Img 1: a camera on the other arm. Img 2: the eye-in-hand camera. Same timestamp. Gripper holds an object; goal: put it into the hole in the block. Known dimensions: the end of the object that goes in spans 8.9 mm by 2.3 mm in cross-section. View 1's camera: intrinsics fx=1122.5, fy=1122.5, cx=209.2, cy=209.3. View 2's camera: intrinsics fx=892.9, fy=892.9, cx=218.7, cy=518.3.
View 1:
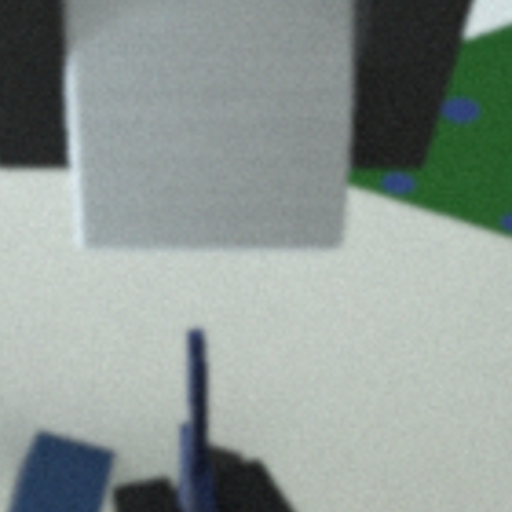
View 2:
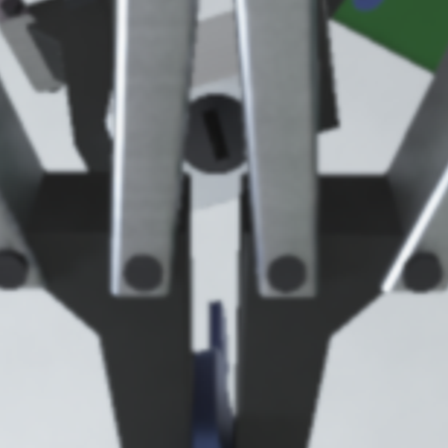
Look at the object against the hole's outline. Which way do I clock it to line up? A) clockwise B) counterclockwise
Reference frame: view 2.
B
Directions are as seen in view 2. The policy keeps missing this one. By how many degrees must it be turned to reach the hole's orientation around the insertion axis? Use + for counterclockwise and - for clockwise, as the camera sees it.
7°
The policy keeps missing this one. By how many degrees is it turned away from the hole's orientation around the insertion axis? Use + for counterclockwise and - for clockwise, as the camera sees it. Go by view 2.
-7°
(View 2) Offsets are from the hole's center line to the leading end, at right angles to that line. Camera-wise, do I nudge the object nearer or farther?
nearer
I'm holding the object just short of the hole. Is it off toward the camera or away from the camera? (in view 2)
It's off away from the camera.
